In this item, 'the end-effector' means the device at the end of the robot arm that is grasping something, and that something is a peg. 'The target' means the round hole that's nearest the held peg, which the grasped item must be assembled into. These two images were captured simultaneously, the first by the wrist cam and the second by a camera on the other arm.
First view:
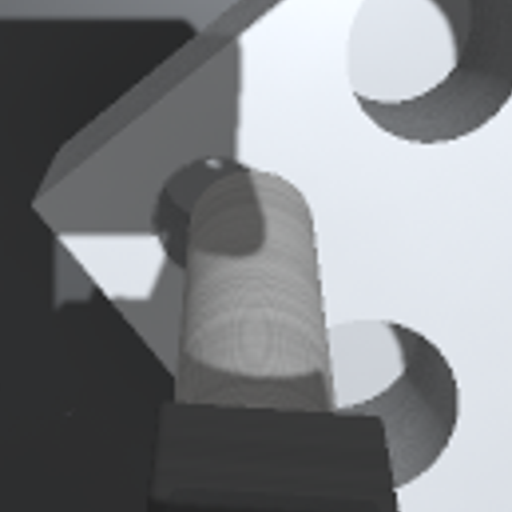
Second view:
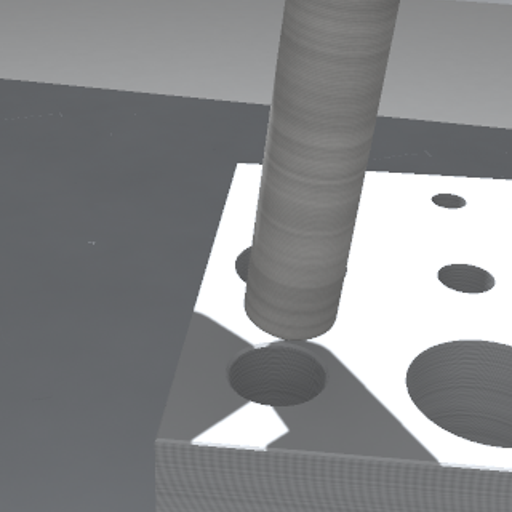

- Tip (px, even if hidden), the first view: x=251, y=226
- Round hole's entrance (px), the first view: x=215, y=220
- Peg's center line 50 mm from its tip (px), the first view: x=253, y=351
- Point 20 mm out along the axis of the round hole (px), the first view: x=217, y=247
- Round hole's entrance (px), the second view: x=277, y=372
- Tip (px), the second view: x=289, y=313
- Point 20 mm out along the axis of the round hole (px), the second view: x=279, y=306
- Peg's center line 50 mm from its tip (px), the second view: x=317, y=149
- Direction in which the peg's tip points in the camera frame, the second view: [-0.12, 0.88, 0.47]
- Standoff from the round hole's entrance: 13.7 mm
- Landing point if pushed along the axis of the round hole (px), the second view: x=287, y=357
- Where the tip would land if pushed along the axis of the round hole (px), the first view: x=248, y=209
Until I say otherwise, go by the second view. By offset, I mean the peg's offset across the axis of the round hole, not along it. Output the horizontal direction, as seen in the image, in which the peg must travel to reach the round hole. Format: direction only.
left
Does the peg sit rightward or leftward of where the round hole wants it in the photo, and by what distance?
Rightward, 2.5 mm
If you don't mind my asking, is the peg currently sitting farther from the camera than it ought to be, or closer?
farther
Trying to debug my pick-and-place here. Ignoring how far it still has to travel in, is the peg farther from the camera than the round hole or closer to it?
Farther
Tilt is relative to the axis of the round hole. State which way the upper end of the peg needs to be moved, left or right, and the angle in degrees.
Left, 6 degrees
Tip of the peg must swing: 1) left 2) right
2
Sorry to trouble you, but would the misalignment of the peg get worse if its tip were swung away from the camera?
Yes
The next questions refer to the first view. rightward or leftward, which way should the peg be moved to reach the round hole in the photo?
leftward
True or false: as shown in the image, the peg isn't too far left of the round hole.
True
